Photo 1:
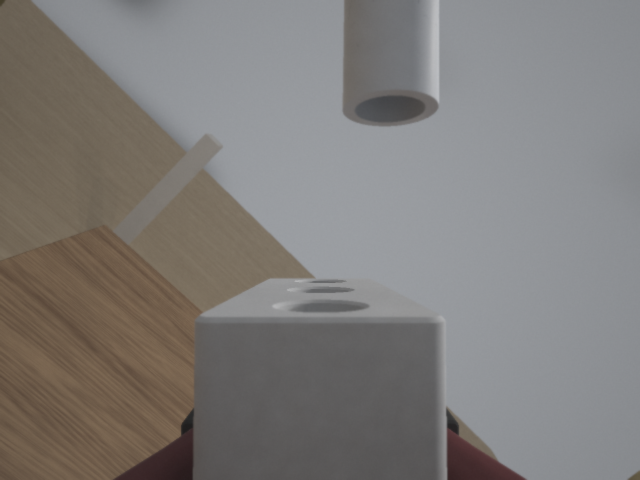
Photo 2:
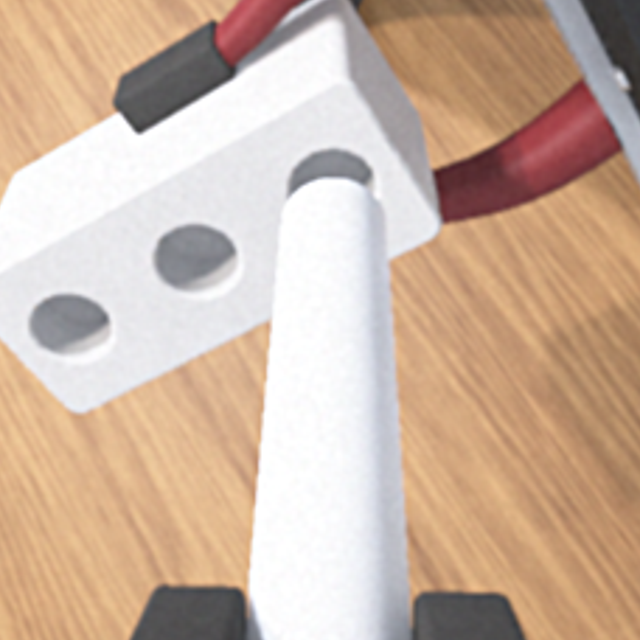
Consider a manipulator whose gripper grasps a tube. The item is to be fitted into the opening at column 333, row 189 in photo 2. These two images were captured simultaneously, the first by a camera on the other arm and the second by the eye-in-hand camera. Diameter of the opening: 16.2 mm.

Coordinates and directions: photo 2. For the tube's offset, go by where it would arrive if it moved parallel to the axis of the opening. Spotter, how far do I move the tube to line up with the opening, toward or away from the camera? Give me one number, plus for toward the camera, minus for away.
-13.0 mm

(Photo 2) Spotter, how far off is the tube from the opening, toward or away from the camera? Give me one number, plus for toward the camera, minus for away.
+13.0 mm

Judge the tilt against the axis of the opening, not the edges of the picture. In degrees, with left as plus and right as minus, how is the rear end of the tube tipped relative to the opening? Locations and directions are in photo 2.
+2°
